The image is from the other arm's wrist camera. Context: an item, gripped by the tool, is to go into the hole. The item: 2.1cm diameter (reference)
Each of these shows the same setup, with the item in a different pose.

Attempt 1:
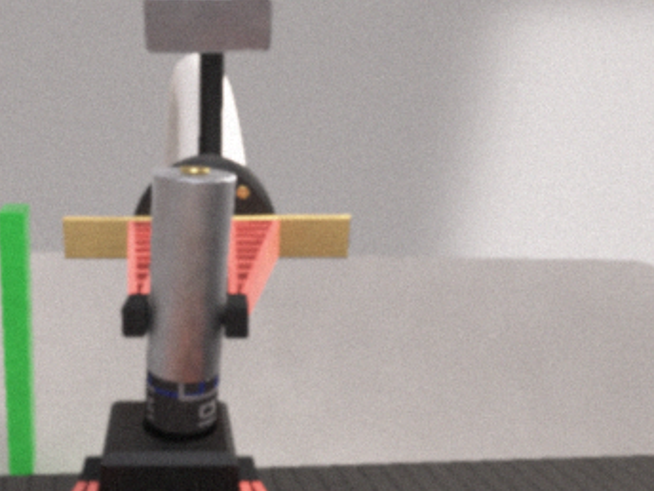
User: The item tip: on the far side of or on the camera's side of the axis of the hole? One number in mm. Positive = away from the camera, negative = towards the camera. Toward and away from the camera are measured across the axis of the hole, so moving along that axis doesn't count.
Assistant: 2.1
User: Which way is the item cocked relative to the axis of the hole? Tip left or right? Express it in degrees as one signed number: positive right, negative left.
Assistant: -3
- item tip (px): (180, 415)
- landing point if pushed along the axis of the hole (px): (180, 420)

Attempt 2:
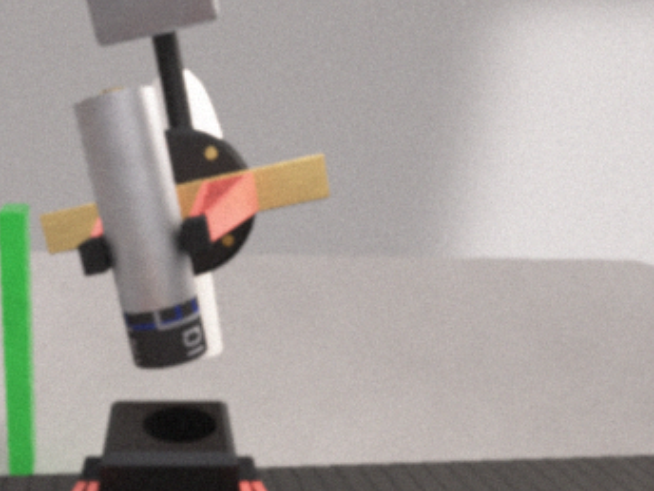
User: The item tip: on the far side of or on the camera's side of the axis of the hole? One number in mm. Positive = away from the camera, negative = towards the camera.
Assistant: -1.3
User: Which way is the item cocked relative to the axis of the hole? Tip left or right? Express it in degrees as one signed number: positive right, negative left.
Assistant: 12
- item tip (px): (171, 356)
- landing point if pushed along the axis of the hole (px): (171, 426)

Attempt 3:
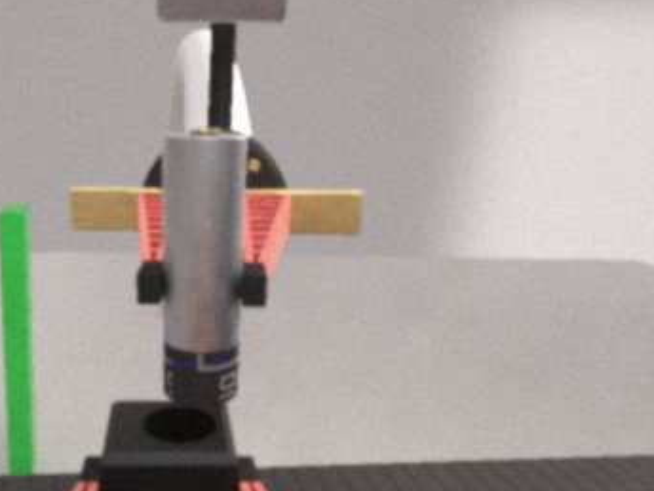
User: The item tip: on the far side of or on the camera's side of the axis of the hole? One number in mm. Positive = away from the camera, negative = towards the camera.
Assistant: -0.2
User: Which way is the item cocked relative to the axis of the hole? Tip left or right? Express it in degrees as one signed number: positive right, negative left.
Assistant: 0
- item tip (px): (200, 390)
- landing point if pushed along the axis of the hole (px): (199, 424)

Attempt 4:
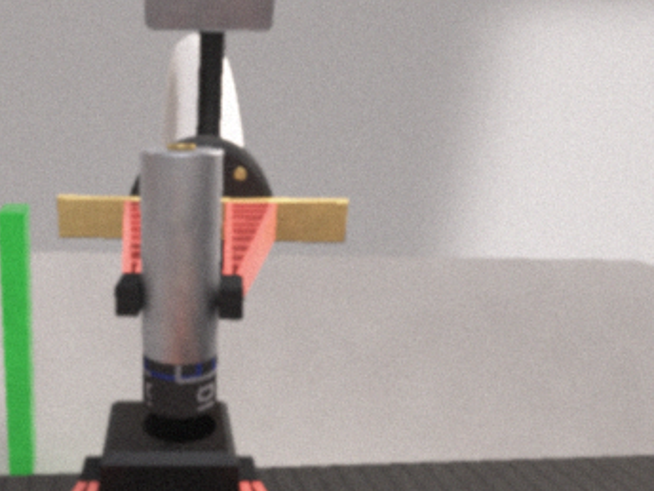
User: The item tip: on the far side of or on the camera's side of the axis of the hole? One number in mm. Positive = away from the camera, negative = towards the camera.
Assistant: 0.0
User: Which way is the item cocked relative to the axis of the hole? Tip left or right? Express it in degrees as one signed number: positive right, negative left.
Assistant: 0
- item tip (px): (179, 401)
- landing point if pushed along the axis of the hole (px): (179, 423)

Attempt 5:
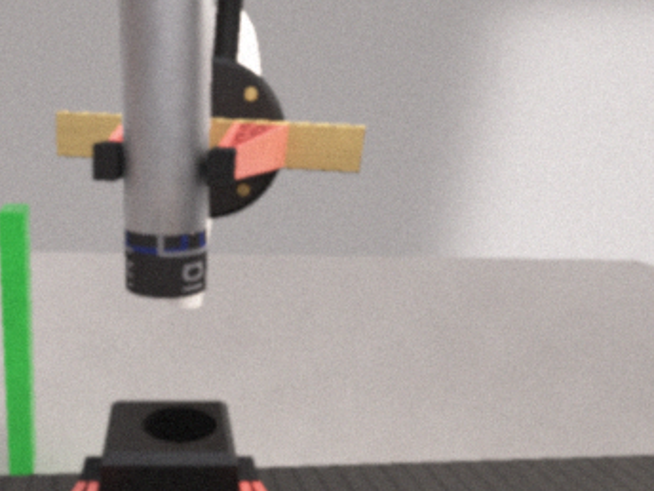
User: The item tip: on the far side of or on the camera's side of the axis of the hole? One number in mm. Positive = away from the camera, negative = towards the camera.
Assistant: -5.4
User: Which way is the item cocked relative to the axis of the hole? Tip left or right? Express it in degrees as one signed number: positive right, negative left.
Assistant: 0
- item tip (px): (166, 287)
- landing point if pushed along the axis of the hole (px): (166, 433)
